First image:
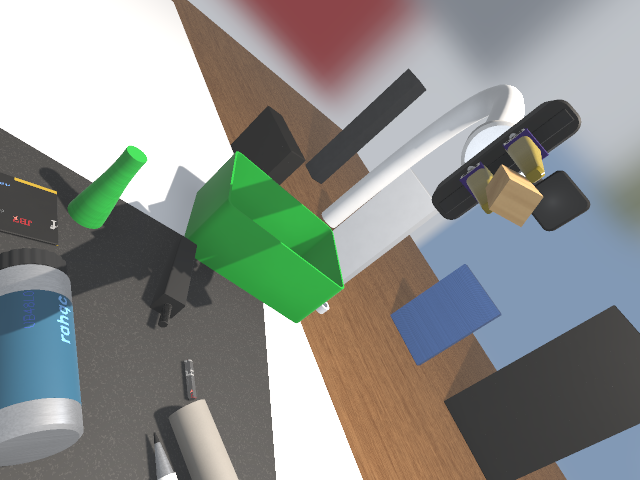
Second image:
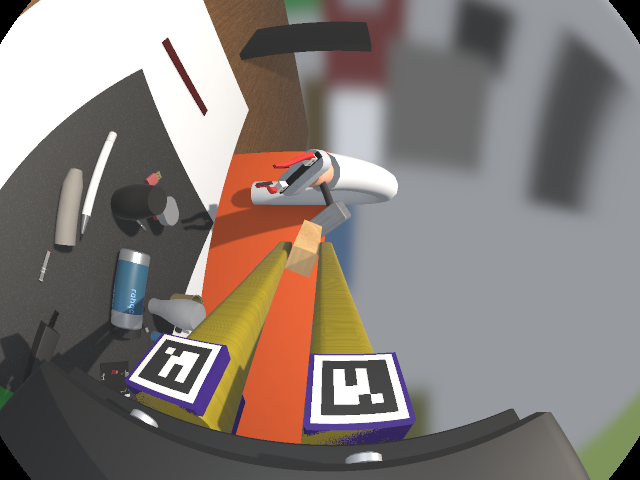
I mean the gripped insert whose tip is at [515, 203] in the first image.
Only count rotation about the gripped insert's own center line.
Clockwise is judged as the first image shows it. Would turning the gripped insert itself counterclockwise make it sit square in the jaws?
No
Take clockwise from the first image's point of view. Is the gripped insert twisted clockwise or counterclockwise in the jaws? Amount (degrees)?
Counterclockwise, 21°
